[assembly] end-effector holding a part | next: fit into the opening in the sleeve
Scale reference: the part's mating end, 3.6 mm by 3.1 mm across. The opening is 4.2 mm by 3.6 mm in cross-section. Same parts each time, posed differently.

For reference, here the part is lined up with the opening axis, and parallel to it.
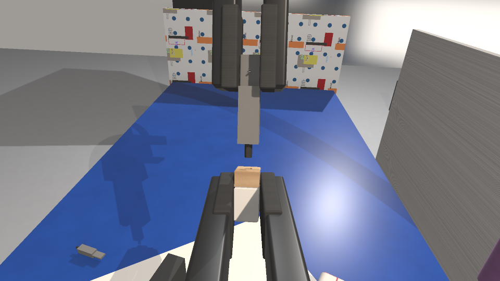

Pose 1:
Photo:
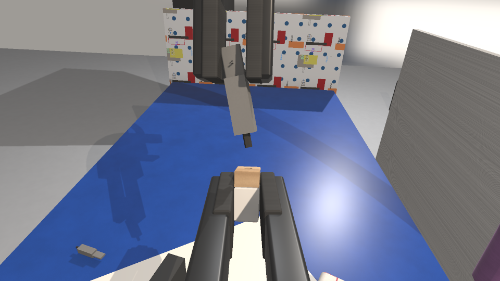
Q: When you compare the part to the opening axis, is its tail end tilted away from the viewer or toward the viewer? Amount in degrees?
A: 1 degree away

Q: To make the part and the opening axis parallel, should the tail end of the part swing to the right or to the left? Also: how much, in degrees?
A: 12 degrees right

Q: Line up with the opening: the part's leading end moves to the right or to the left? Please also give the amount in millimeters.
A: 0 mm

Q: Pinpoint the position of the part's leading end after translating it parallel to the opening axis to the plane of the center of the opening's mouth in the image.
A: (248, 168)

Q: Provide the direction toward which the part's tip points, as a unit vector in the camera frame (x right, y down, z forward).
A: [0.18, 0.98, 0.06]

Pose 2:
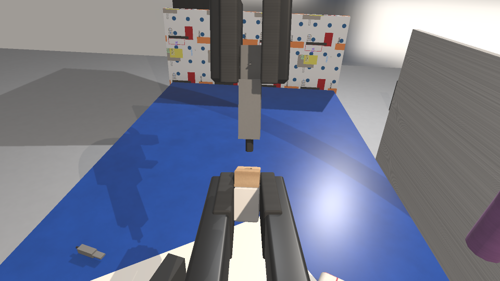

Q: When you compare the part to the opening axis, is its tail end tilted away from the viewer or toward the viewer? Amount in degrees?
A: 8 degrees toward

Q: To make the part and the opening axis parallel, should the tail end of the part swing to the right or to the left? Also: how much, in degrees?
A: 0 degrees

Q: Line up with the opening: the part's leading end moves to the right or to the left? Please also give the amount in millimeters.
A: 0 mm

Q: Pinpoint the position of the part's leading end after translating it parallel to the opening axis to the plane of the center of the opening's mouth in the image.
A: (248, 168)

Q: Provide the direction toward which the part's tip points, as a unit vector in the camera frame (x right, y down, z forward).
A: [-0.02, 0.97, 0.22]

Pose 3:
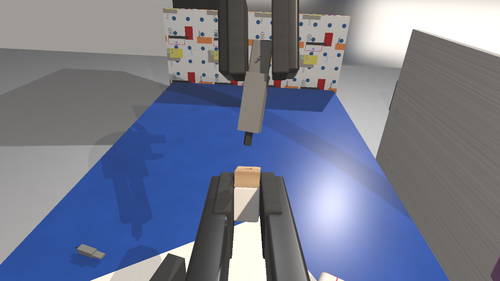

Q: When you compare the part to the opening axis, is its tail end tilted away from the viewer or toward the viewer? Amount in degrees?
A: 2 degrees toward

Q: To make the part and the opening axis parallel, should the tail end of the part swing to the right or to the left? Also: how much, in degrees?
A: 7 degrees left

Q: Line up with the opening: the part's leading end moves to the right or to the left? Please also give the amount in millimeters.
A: 1 mm right

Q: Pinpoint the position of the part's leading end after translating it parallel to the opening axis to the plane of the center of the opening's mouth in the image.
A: (246, 169)

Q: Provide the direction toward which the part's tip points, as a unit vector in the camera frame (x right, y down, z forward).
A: [-0.15, 0.98, 0.11]

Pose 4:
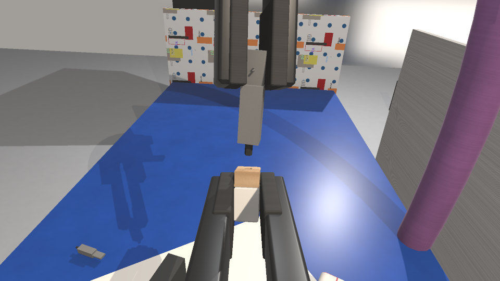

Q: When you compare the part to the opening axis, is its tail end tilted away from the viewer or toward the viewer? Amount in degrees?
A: 15 degrees toward

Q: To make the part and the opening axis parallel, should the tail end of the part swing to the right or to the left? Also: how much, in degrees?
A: 3 degrees left

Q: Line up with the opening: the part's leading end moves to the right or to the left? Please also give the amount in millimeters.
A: 0 mm

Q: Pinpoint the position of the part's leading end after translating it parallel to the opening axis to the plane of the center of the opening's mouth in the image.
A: (247, 168)

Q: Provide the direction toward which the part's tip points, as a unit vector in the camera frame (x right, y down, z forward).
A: [-0.07, 0.94, 0.34]

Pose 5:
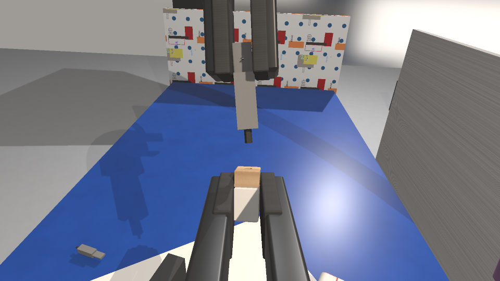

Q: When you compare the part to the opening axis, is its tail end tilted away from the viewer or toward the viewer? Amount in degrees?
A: 3 degrees away

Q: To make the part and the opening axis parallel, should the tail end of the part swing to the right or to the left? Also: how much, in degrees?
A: 6 degrees right

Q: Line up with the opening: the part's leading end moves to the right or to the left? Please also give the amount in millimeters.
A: 0 mm

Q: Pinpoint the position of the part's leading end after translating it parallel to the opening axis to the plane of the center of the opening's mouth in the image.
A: (248, 167)

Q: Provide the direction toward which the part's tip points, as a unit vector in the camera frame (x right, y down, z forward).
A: [0.07, 1.00, 0.03]

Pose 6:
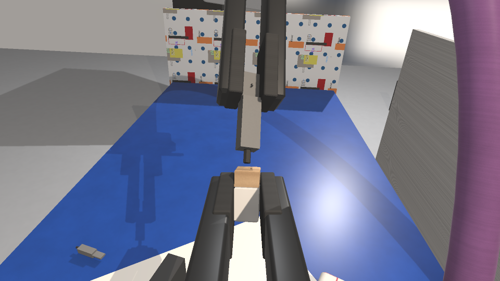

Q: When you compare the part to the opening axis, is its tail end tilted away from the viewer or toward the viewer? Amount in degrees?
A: 21 degrees away

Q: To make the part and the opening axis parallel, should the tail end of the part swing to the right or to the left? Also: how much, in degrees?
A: 1 degree left

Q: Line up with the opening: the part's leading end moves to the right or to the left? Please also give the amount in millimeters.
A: 1 mm right

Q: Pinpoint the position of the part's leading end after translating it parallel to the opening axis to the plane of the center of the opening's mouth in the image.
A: (246, 168)

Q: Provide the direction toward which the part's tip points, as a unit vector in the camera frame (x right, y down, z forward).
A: [-0.05, 0.96, -0.28]

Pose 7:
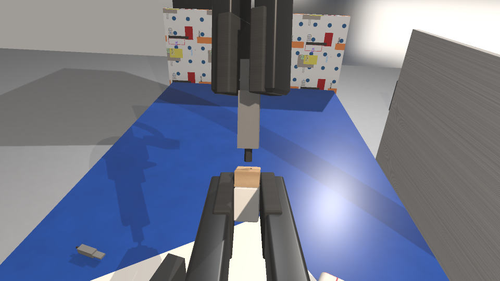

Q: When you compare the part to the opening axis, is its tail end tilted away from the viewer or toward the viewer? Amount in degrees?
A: 0 degrees

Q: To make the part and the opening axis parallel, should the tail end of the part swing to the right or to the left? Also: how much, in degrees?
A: 0 degrees

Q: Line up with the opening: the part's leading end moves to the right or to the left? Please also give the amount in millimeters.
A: 0 mm

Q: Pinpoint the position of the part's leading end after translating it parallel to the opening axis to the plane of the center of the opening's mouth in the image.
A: (247, 168)

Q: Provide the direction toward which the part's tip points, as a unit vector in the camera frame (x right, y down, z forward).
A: [-0.02, 1.00, 0.08]
